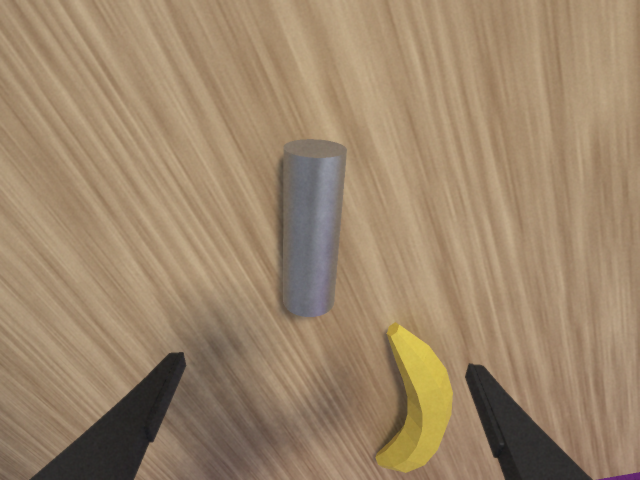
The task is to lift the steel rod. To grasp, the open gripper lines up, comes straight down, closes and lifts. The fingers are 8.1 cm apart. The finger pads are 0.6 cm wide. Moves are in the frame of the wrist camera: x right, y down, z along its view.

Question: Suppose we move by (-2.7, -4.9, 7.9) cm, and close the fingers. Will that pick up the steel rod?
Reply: Yes
